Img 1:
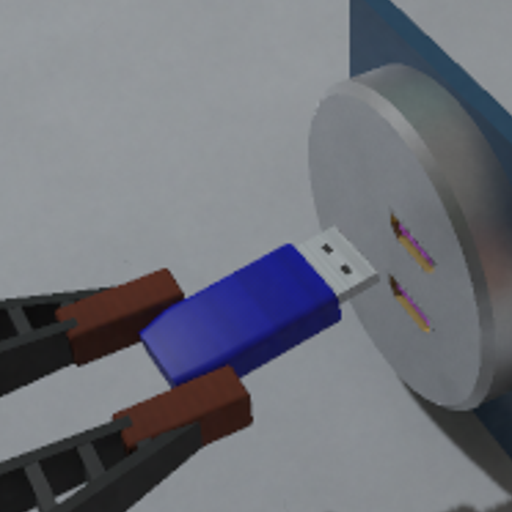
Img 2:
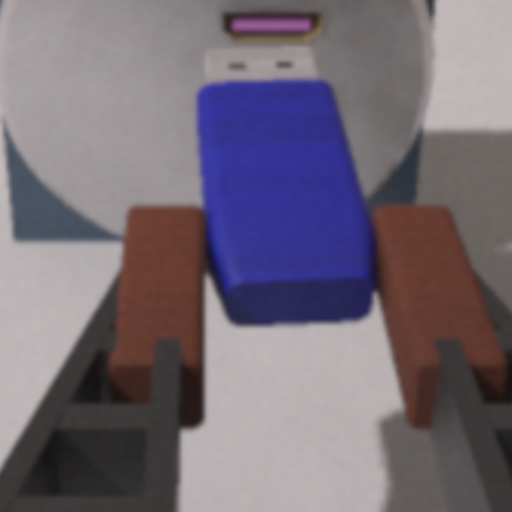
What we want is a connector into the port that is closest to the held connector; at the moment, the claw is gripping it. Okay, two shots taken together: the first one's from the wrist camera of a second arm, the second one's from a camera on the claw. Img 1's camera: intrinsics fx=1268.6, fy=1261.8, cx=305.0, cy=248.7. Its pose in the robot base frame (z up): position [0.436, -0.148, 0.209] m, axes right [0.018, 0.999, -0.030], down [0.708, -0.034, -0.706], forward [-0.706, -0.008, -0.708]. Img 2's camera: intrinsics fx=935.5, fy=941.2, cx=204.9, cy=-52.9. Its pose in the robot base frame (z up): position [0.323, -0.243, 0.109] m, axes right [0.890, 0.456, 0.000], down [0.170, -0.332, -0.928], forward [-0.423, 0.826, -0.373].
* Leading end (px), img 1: x=358, y=256
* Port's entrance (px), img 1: x=411, y=245
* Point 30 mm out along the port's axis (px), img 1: x=262, y=307
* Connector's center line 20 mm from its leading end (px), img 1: x=262, y=310
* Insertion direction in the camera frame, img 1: [0.88, -0.35, 0.31]
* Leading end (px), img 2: x=256, y=60
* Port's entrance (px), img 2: x=271, y=27
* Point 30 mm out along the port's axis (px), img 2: x=289, y=145
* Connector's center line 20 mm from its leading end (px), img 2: x=274, y=161
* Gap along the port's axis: 9.5 mm
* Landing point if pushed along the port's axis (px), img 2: x=253, y=28
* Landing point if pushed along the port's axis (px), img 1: x=404, y=237

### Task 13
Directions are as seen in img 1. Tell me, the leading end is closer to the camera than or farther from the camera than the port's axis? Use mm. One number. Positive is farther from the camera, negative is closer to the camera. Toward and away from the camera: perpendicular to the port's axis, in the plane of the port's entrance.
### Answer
1.9

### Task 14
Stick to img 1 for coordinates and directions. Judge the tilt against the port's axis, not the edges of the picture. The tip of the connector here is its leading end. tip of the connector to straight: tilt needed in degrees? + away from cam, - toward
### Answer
+3°

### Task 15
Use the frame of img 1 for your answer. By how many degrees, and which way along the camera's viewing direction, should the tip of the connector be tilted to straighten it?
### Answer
3° away from the camera

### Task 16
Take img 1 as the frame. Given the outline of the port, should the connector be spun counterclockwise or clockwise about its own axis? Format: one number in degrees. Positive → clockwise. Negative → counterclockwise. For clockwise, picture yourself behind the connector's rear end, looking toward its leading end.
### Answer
0

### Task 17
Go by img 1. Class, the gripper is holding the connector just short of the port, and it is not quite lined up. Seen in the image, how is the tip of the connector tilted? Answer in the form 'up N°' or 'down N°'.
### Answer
up 7°

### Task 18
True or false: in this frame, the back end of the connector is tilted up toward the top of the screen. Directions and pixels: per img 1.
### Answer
False

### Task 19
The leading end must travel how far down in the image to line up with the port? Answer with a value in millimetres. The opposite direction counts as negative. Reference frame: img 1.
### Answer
1.9
